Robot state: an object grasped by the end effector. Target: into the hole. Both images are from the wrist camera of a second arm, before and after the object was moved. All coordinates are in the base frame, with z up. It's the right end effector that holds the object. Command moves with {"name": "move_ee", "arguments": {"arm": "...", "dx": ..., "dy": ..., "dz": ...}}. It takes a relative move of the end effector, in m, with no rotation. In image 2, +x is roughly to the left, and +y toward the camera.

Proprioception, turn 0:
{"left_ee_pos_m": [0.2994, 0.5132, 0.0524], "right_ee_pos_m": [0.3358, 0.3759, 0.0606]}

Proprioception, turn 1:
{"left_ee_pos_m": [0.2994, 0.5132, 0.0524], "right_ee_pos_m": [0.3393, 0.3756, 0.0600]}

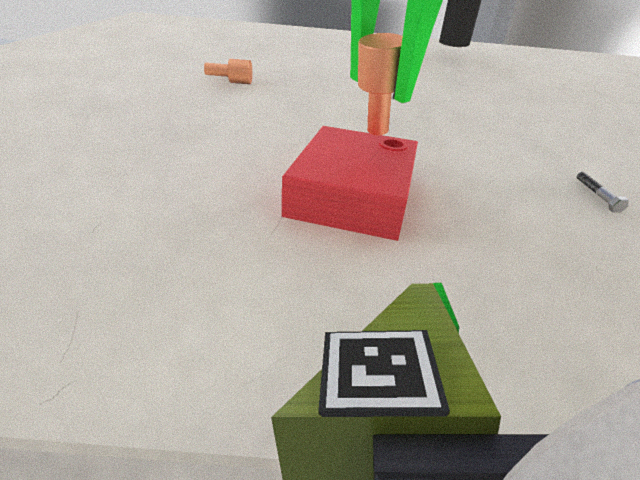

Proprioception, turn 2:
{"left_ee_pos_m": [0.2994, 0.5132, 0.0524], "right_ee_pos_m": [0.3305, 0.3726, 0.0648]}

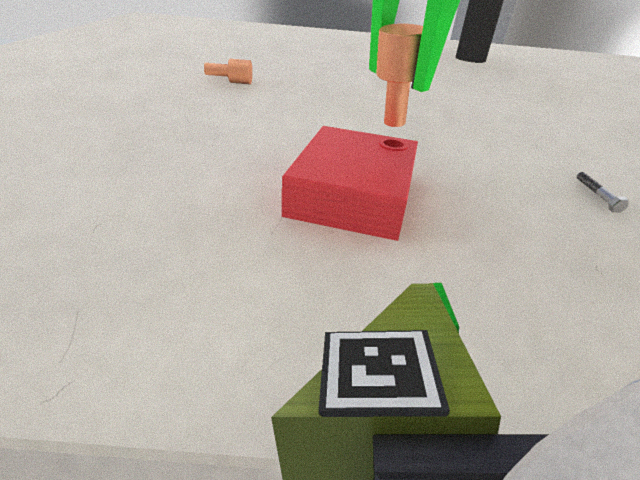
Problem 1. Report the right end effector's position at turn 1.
[0.3393, 0.3756, 0.0600]

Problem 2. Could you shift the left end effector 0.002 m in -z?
{"name": "move_ee", "arguments": {"arm": "left", "dx": 0.0000, "dy": 0.0000, "dz": -0.0020}}
